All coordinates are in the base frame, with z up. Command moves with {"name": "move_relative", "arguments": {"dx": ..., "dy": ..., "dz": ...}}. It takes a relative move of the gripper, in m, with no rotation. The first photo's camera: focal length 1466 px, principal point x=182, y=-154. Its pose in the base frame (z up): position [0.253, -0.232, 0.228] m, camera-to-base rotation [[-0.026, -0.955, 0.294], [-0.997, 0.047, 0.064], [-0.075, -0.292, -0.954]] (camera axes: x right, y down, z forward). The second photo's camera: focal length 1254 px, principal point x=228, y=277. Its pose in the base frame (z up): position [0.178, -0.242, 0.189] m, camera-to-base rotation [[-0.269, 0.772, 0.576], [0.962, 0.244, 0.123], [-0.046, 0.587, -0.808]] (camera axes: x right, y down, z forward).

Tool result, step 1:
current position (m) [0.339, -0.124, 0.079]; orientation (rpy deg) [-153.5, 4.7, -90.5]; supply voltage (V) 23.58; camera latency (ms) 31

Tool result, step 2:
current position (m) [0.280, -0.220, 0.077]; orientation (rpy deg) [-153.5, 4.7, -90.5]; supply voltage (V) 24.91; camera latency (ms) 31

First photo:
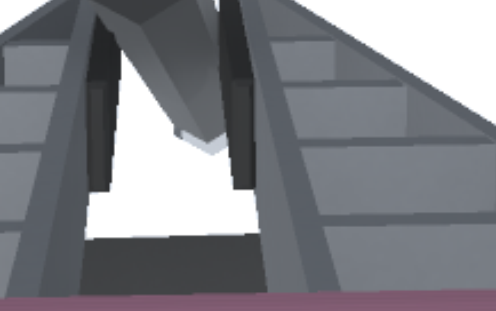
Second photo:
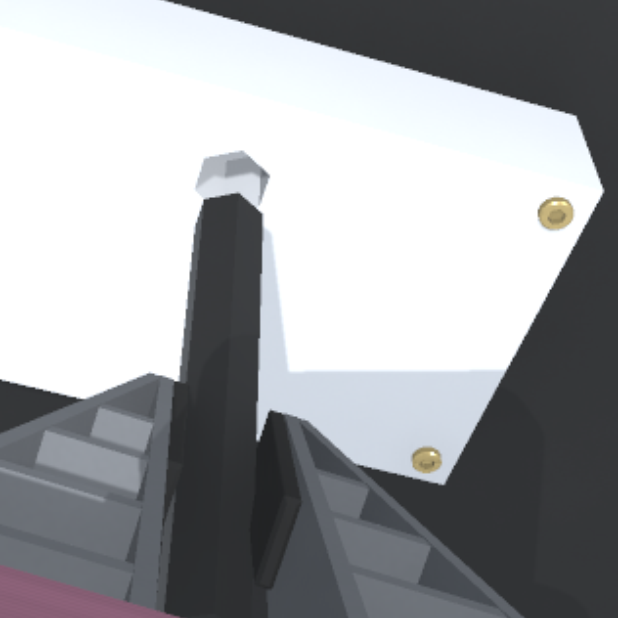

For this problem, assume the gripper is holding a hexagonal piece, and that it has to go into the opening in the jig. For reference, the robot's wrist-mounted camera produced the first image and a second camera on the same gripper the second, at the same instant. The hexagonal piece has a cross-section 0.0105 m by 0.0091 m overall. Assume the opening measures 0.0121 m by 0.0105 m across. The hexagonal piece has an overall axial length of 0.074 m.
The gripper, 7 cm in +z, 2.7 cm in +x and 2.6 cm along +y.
{"name": "move_relative", "arguments": {"dx": 0.027, "dy": 0.026, "dz": 0.070}}
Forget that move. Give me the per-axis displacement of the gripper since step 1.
[-0.059, -0.096, -0.002]
